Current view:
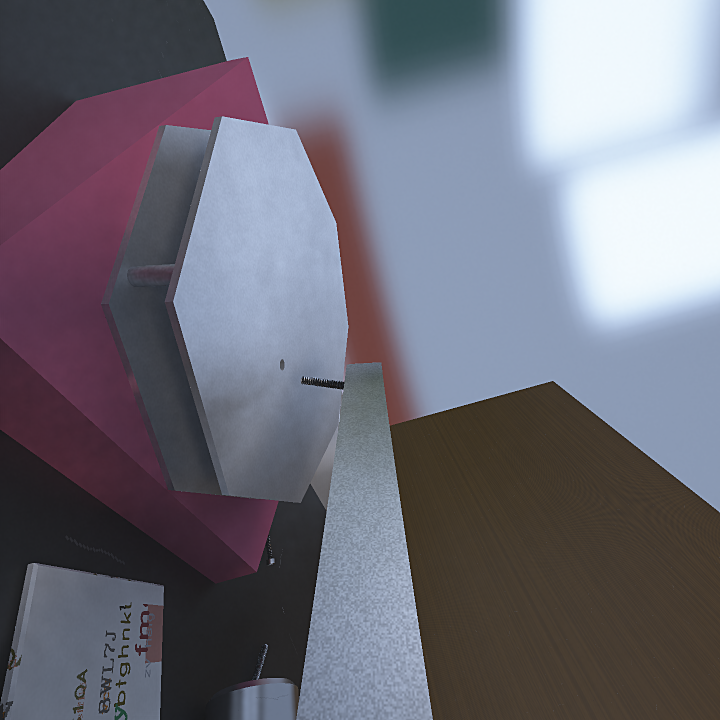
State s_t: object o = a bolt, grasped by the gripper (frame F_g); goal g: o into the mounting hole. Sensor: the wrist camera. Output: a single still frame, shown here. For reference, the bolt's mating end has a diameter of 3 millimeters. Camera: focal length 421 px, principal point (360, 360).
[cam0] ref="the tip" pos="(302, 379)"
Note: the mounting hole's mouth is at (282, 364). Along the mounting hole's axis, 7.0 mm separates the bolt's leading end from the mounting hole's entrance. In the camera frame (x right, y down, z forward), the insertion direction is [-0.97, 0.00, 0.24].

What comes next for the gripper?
Tilt the bolt's rear end 6.3 degrees up in the image, pivoting on its tip. Shift the bolt 5.2 mm up in the image and 1.4 mm towards the camera. Then guide it straight in.
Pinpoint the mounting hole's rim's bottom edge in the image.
(282, 370)
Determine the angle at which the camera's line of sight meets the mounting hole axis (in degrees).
65.5
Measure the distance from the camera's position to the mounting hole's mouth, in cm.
14.9 cm
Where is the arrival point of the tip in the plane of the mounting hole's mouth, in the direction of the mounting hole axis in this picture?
(283, 379)
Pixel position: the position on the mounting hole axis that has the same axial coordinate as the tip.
(300, 365)
